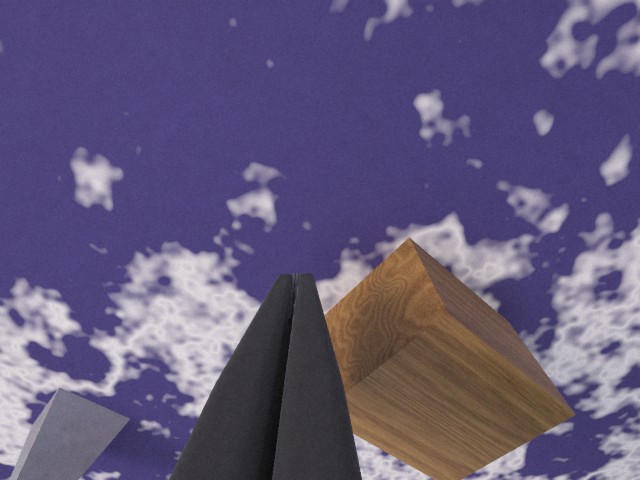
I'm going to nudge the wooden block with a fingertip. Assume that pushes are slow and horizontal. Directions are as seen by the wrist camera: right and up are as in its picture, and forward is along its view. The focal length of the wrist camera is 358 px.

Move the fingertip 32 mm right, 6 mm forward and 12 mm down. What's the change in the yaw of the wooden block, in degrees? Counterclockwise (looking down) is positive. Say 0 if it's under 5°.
-9
